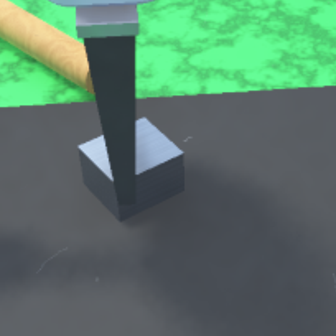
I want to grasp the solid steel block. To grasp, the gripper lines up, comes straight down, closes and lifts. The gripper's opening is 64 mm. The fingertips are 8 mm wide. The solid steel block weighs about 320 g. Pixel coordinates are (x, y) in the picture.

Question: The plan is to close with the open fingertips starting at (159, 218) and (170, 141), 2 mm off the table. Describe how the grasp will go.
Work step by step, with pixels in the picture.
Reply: Way in: clear.
The fingers overlap it by 24 mm from their tips.
They meet a corner or a slope.
That's too steep for friction to hold.
Answer: It slips out as the fingers close.
